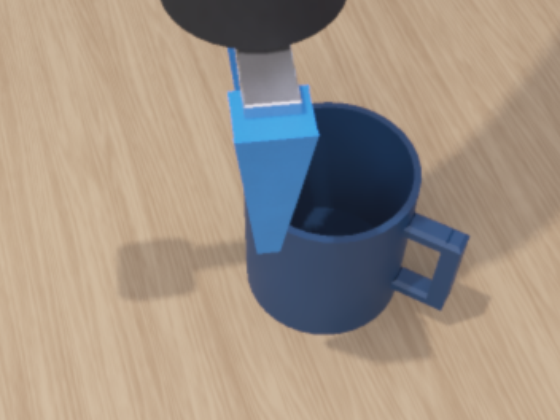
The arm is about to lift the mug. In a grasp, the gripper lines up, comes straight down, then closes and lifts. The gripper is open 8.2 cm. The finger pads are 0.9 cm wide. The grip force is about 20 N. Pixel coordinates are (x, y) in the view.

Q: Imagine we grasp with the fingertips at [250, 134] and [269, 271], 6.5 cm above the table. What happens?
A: It slips out as the fingers close.
